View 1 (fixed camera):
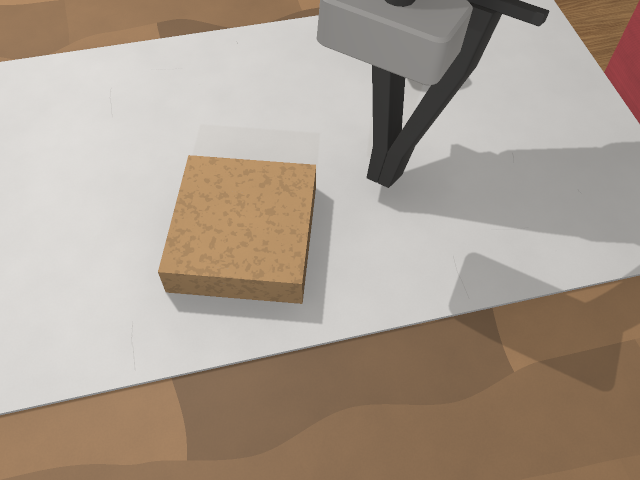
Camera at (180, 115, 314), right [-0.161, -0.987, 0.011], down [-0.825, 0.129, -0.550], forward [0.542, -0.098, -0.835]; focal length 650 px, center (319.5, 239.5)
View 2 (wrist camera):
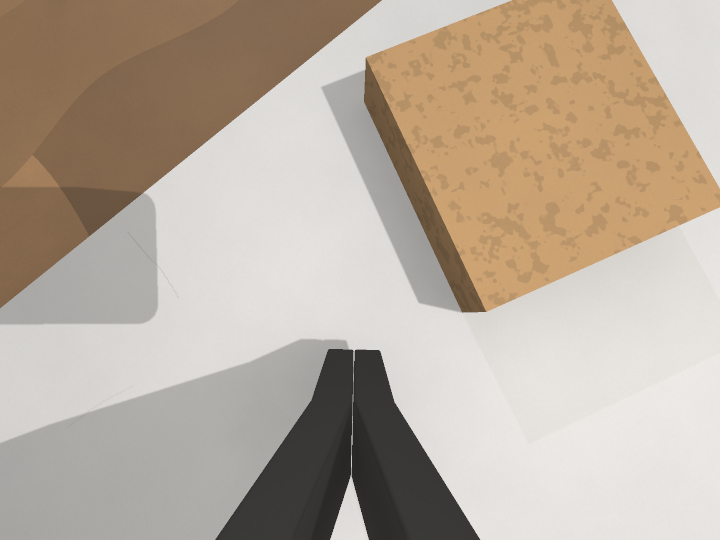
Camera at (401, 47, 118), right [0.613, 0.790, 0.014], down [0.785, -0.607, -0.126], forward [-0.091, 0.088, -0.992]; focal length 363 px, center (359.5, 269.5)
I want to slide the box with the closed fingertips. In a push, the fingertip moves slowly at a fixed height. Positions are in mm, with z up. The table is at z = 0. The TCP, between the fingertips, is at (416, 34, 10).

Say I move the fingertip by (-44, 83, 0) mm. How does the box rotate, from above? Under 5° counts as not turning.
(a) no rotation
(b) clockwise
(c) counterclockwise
b

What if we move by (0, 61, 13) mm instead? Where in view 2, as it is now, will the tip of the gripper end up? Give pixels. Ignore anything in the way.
(533, 249)

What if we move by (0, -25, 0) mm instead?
(282, 441)
